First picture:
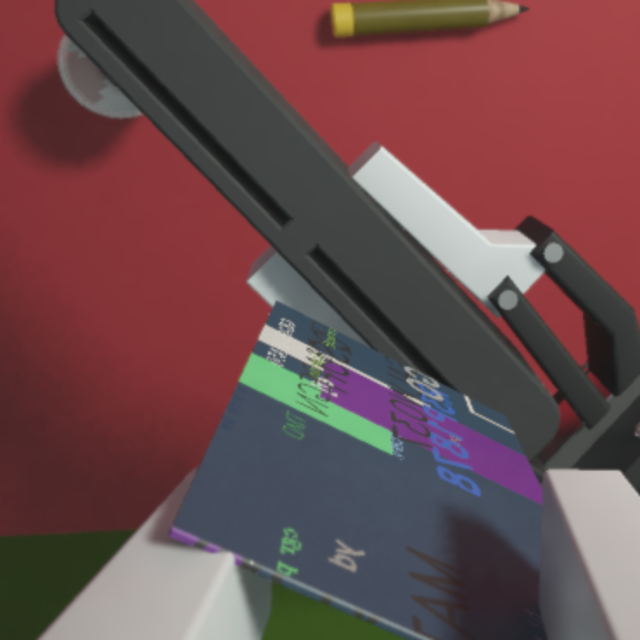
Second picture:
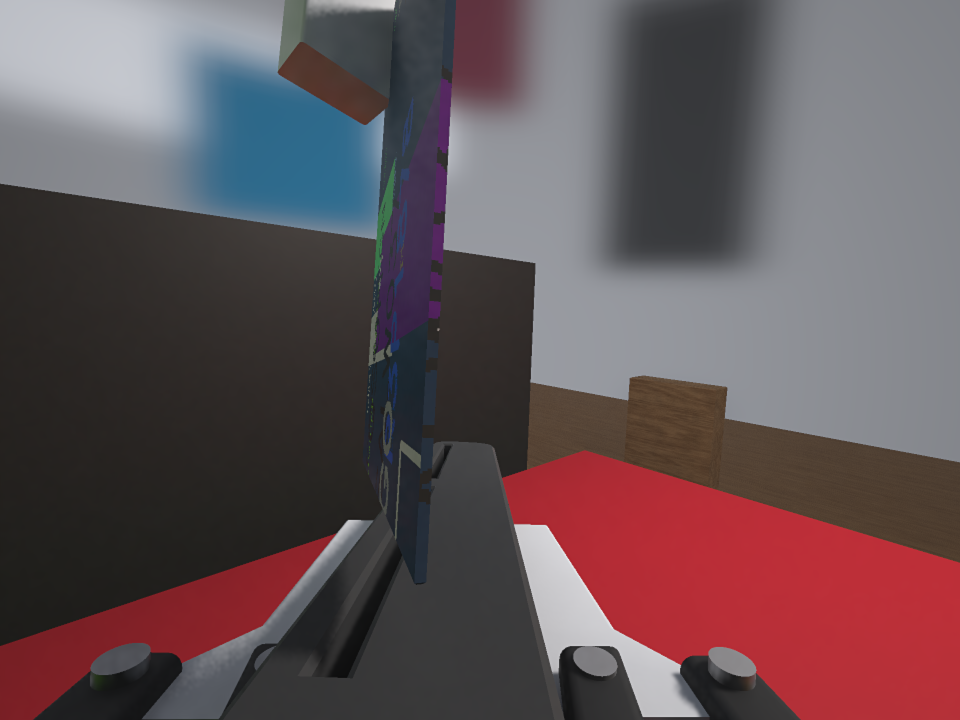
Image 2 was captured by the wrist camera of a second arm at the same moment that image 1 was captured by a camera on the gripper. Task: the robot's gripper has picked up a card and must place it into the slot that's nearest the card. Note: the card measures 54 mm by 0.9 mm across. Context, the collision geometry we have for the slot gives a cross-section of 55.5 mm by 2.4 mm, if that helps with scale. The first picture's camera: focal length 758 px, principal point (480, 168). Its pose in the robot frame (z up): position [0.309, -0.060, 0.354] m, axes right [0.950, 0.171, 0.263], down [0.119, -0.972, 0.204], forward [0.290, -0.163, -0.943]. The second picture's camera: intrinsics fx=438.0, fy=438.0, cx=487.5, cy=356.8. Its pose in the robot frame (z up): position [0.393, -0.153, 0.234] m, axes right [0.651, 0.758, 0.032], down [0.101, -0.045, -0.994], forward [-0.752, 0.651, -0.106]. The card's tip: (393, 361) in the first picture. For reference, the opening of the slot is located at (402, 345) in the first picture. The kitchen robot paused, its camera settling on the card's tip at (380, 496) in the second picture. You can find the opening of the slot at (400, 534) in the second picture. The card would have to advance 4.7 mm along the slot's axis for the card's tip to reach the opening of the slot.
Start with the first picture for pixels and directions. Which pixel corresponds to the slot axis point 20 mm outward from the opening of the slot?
(409, 376)
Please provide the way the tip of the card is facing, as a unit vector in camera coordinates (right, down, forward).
[-0.16, -0.06, 0.99]
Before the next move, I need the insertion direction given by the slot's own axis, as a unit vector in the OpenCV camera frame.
[-0.17, -0.06, 0.98]
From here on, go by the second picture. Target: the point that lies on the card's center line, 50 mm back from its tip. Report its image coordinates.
(402, 133)
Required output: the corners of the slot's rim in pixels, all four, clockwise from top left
(419, 485), (432, 486), (346, 672), (310, 670)
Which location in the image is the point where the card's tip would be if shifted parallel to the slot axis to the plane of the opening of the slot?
(377, 533)
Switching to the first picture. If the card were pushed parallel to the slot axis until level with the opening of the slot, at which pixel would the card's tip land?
(392, 354)
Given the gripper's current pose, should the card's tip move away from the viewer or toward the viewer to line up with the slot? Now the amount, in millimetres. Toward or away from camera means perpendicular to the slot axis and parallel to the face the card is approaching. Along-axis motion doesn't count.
Toward, 1.5 mm
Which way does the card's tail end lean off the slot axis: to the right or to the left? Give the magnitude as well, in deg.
Left, 1°
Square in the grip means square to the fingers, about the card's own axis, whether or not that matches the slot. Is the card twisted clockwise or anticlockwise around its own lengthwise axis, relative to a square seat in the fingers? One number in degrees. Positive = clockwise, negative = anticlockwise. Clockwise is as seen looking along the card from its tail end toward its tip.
27
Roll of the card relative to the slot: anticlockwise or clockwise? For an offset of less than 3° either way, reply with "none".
Anticlockwise
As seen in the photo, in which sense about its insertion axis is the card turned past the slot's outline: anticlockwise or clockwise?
anticlockwise
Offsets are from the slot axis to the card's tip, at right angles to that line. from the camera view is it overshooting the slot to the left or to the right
to the left
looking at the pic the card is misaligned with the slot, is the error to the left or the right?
to the left
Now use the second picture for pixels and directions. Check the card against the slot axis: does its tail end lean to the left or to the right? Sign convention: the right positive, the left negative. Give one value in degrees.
0
